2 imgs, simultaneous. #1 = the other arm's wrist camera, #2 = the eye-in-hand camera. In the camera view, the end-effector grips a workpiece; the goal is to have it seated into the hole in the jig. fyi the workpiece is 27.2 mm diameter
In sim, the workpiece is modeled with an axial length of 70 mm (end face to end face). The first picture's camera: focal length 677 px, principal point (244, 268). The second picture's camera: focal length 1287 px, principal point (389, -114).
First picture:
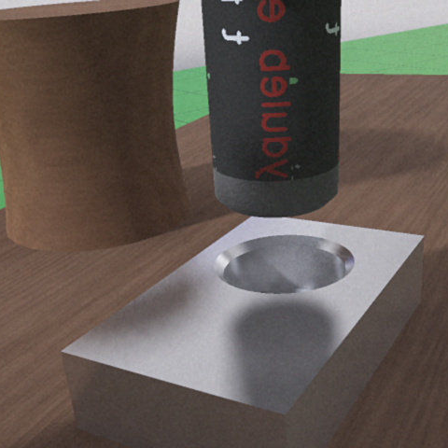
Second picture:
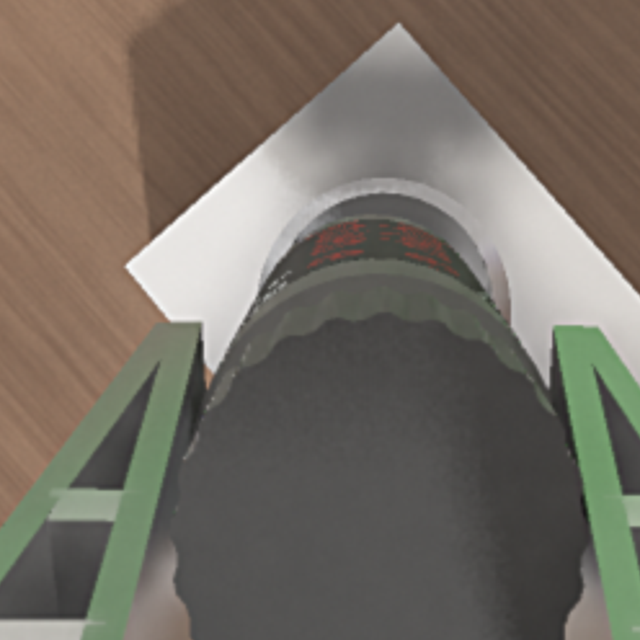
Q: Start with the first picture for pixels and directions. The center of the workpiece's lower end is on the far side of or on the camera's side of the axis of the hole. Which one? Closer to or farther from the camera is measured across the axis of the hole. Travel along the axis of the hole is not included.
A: Far side
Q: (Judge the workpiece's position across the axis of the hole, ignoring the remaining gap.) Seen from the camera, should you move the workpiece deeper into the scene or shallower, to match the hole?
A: Shallower
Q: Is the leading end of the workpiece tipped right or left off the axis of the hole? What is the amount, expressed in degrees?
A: Left, 1.1 deg
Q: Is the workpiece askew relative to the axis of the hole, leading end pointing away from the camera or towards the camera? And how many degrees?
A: Away, 1.2 deg
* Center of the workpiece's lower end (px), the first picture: (276, 198)
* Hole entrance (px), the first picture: (283, 261)
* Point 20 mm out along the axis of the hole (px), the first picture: (279, 178)
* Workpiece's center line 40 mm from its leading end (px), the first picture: (271, 5)
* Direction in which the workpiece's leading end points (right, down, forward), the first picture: [0.05, 0.90, 0.44]
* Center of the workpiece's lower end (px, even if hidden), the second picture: (371, 334)
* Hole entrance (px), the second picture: (383, 308)
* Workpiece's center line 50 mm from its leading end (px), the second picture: (376, 448)
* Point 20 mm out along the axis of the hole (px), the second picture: (381, 337)
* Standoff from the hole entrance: 15.1 mm
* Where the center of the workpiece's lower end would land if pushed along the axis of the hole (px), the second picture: (373, 312)
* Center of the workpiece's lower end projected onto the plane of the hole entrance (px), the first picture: (279, 260)
